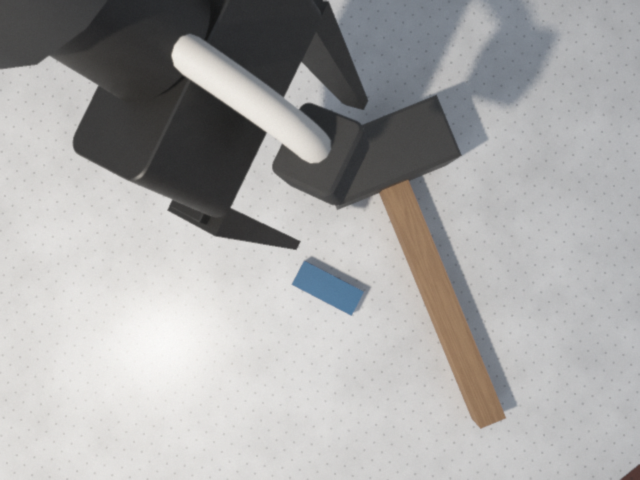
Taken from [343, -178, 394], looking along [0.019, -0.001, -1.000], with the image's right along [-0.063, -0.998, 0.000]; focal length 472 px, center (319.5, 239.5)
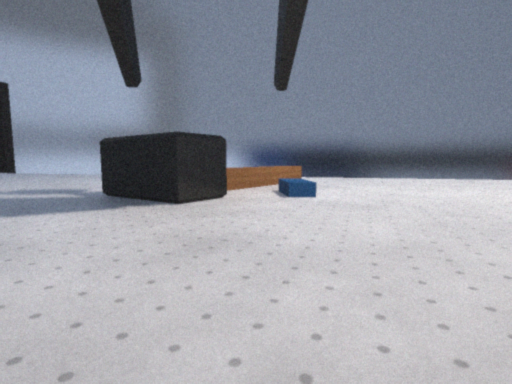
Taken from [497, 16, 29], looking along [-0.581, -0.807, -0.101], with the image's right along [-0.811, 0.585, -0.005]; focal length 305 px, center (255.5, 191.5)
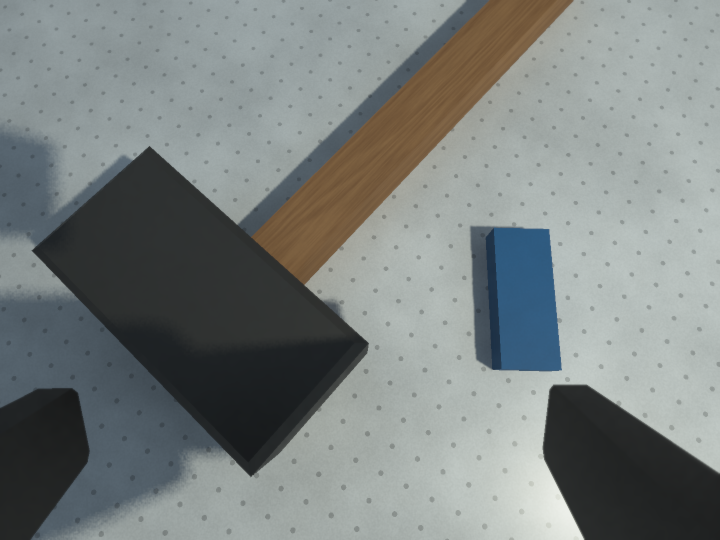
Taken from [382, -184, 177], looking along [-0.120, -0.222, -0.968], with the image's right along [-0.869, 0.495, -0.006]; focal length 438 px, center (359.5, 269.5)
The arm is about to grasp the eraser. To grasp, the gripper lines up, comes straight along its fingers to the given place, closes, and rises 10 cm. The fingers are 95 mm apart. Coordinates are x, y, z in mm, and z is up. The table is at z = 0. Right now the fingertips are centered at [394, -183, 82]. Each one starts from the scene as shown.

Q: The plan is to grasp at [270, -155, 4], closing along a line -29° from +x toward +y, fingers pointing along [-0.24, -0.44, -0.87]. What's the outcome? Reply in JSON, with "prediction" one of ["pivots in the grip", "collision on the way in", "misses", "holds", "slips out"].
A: {"prediction": "collision on the way in"}

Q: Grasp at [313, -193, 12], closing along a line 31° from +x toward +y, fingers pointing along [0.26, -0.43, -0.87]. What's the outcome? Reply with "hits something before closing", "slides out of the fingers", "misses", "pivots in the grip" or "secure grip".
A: slides out of the fingers

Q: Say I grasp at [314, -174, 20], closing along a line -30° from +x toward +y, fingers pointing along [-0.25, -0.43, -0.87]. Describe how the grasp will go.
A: The fingers miss it, and close on air.

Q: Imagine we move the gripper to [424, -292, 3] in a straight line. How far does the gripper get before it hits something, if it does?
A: About 64 mm

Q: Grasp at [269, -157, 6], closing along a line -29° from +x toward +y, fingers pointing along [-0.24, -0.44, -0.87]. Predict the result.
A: A finger hits the eraser on the way in.

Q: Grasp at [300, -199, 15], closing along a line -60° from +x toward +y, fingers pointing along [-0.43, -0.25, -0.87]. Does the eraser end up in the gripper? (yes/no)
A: no

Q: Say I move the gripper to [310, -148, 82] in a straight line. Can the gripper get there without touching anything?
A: Yes

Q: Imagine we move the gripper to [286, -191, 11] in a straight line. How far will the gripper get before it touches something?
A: About 55 mm

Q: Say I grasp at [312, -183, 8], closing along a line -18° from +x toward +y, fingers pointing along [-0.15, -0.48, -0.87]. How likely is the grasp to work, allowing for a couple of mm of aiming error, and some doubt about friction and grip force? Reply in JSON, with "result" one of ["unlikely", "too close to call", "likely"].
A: {"result": "likely"}

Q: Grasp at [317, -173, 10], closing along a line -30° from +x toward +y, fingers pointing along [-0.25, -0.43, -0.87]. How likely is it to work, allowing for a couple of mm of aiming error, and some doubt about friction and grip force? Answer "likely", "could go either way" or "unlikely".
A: likely

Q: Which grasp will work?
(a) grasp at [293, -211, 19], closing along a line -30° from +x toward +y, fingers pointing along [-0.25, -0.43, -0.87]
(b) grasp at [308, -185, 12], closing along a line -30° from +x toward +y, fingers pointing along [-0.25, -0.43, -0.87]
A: (b)

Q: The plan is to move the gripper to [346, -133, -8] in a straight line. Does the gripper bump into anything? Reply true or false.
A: true

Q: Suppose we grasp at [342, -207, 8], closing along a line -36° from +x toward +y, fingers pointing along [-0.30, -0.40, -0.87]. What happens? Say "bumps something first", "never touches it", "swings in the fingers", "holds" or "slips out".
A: bumps something first
